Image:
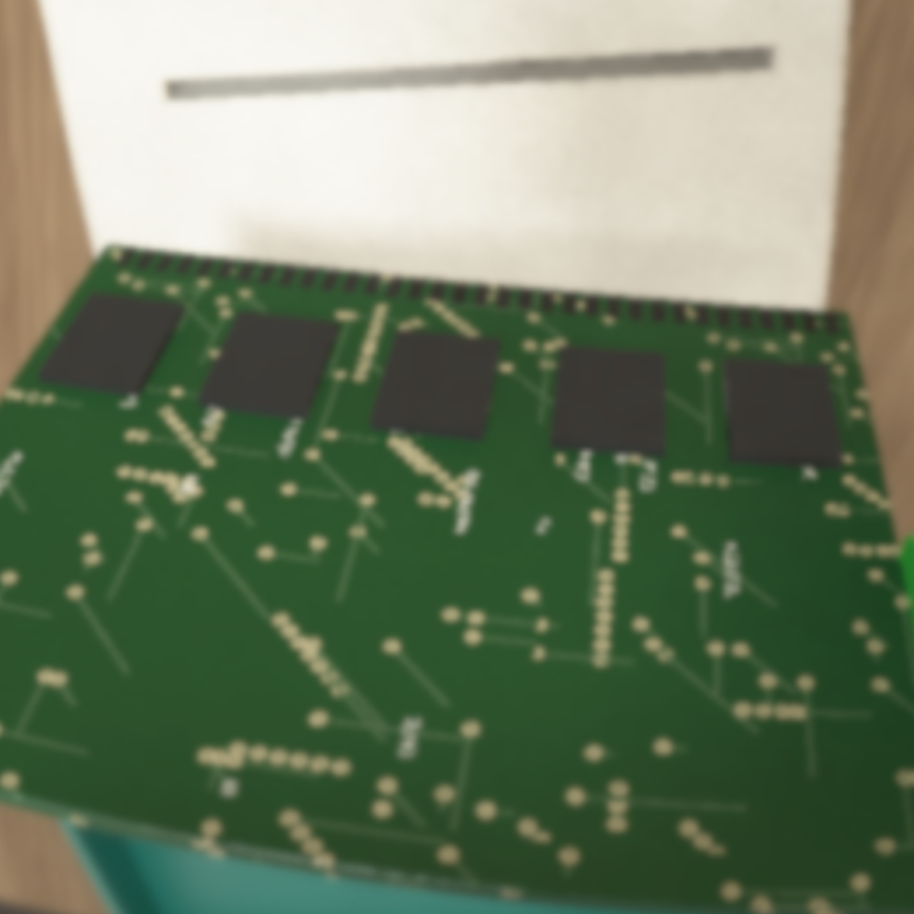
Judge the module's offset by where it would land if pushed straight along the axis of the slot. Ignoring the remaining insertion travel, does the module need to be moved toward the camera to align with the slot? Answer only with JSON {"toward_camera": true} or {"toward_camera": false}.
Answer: {"toward_camera": true}
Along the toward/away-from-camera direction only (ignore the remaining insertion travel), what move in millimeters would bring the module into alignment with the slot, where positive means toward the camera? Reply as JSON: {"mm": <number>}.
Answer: {"mm": 5.4}
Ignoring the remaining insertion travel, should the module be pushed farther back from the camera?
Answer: No.
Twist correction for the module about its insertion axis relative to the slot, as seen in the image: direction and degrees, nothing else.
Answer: counterclockwise 5°
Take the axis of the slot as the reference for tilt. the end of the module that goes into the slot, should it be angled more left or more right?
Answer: left
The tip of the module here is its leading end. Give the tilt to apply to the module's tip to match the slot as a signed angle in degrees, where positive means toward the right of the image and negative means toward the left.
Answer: -6°
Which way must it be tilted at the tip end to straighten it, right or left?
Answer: left
